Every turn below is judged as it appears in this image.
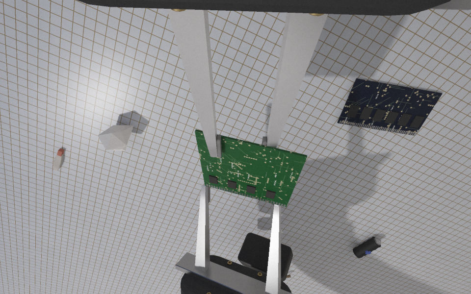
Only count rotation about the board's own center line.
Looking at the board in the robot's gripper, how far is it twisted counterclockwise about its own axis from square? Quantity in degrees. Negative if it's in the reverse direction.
-13
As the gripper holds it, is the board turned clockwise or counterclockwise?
Clockwise
